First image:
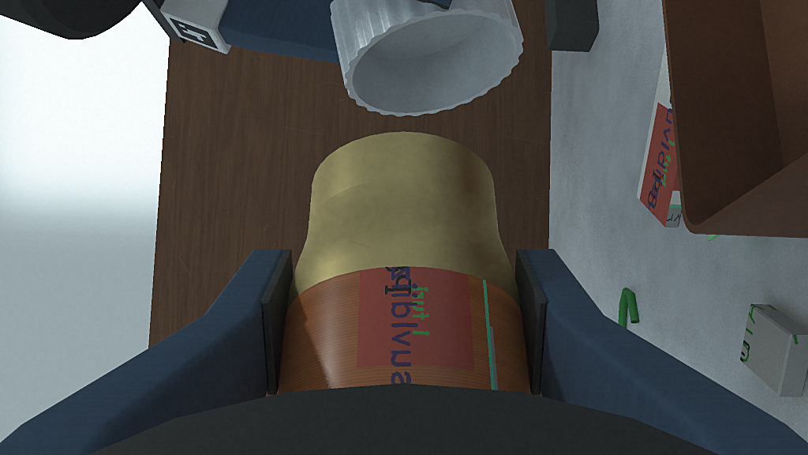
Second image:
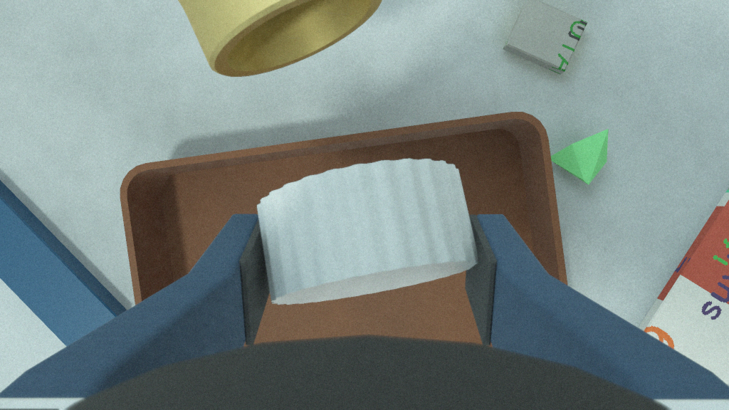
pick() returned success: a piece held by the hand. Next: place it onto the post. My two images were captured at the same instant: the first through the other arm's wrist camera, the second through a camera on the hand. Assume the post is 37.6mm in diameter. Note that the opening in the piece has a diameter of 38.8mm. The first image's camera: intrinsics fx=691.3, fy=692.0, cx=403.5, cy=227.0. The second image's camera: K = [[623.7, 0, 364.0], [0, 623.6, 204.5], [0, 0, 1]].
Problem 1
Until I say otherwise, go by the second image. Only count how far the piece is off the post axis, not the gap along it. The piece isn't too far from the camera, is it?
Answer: Yes, it is.

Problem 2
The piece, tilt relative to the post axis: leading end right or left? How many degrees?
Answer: 13° right

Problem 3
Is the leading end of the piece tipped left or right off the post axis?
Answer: right

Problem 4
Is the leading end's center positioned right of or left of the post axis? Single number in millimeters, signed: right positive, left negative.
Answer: -2.6

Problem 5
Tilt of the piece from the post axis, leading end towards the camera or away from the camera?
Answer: away
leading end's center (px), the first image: (434, 68)
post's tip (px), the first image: (402, 189)
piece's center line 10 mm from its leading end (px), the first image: (425, 33)
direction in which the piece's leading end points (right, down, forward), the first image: [0.21, 0.92, -0.33]
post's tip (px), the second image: (300, 34)
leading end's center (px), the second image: (358, 193)
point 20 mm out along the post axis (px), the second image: (341, 125)
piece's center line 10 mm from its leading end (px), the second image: (367, 239)
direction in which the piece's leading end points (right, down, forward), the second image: [-0.18, -0.96, 0.22]
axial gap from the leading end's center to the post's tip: 33.2 mm
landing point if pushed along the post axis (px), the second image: (293, 49)
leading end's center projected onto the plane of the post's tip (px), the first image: (439, 182)

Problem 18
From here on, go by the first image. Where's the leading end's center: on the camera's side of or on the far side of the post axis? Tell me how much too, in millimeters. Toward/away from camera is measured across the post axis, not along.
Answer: 2.2 mm to the camera's side
